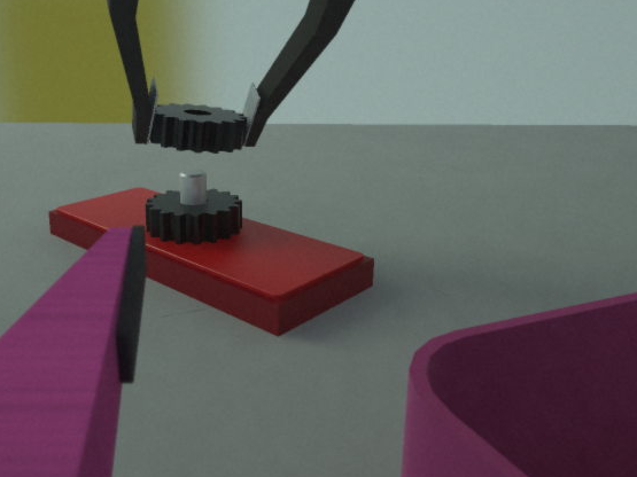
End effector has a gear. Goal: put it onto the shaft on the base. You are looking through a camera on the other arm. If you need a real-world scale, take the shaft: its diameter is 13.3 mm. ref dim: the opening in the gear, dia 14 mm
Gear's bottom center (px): [195, 141]
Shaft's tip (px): [192, 172]
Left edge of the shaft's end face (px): [181, 172]
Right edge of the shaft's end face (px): [204, 171]
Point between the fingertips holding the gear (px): [194, 136]
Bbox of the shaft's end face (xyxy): [181, 169, 204, 174]
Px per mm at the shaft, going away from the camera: 0.5
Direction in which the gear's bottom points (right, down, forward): [-0.09, 0.96, 0.28]
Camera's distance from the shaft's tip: 31.6 cm
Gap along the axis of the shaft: 14.6 mm
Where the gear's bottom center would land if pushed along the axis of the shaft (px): [195, 170]
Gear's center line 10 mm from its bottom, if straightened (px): [194, 121]
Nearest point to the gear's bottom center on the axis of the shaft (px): [192, 142]
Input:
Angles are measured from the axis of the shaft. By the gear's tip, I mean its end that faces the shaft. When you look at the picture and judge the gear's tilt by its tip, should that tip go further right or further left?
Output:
The tip should go further right.
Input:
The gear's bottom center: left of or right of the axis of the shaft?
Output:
Right
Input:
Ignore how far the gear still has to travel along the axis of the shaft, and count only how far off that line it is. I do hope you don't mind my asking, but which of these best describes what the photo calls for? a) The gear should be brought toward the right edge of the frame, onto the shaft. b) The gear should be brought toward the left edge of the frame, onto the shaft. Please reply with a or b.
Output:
b
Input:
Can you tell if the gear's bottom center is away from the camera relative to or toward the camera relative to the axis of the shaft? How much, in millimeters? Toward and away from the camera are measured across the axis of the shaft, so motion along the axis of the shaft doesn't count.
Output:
Hard to tell from this view: probably between 3.0 mm toward and 8.0 mm away. A closer look or another angle would help.
